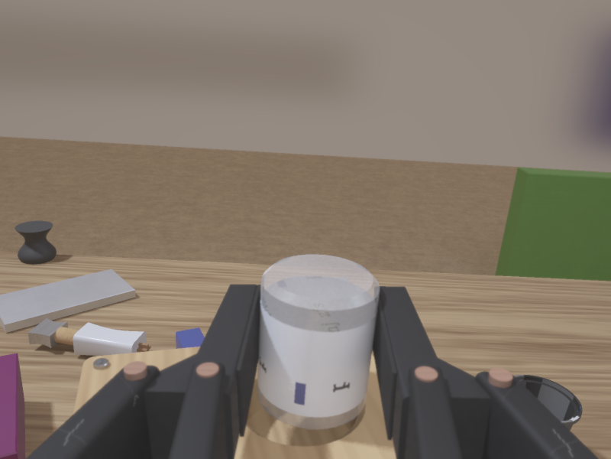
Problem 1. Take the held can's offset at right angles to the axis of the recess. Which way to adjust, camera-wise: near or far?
Near.
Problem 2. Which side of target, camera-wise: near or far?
Far.
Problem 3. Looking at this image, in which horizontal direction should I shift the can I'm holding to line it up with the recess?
To the left.
